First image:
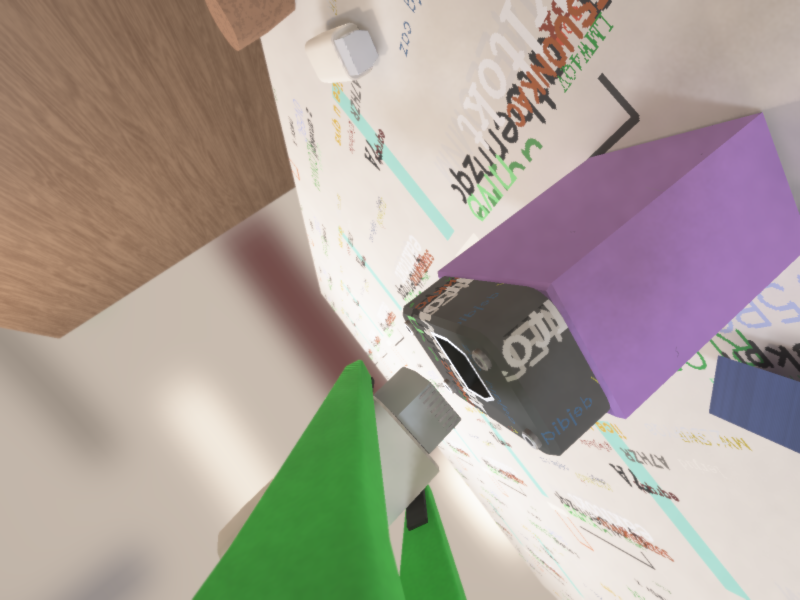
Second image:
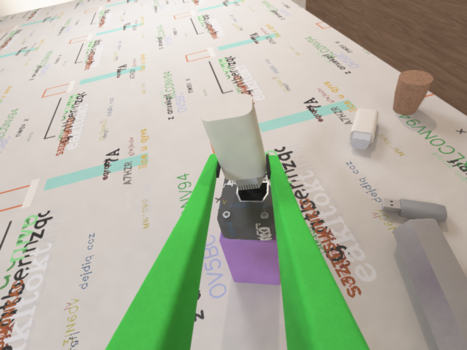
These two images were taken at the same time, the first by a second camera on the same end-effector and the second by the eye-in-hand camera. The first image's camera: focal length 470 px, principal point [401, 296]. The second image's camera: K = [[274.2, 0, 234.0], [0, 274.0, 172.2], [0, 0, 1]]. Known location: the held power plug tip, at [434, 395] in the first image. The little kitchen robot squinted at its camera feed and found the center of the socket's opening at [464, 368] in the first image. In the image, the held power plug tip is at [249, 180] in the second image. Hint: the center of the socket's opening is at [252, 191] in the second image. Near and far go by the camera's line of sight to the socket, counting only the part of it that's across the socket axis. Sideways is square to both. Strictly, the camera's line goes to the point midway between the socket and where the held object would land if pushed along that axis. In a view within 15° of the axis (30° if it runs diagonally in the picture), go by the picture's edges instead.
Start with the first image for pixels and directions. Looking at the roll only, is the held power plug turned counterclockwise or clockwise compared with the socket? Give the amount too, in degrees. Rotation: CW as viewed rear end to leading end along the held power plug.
4° counterclockwise

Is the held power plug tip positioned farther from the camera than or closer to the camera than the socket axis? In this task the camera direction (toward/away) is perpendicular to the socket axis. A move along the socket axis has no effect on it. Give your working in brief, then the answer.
The first image: leading end at [434, 395], socket at [464, 368]
The second image: leading end at [249, 180], socket at [252, 191]
Let g be the gap along the axis, d the offset away from the first image's camera, and s the offset downward in the first image
s ≈ 0.4 mm
In the first image it looks 8.4 mm out along the axis: 0.97 g + 0.22 d = 8.4
In the second image it looks 6.1 mm out along the axis: 0.64 g + 0.74 d - 0.22 s = 6.1
Solving: g = 8.4 mm, d = 1.1 mm
Answer: Farther

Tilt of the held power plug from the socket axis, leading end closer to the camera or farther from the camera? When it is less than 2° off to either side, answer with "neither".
neither
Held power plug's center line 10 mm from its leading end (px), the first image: [401, 429]
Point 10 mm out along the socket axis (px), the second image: [250, 179]
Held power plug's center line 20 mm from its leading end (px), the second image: [241, 154]
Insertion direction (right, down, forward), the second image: [0.14, 0.68, 0.72]
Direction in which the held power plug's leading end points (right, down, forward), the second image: [0.23, 0.62, 0.75]
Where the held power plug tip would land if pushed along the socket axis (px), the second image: [250, 190]
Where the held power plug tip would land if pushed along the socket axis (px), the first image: [464, 370]
